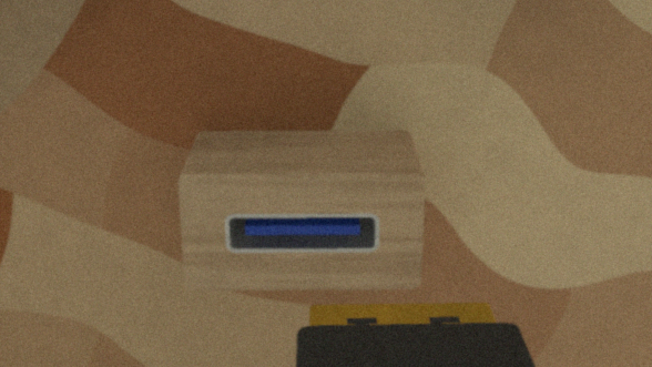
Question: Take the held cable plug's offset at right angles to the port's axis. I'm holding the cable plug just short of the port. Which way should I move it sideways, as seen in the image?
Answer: Left.

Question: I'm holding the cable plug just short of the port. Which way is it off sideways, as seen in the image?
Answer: Right.

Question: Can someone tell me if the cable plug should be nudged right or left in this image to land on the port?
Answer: It should be nudged left.
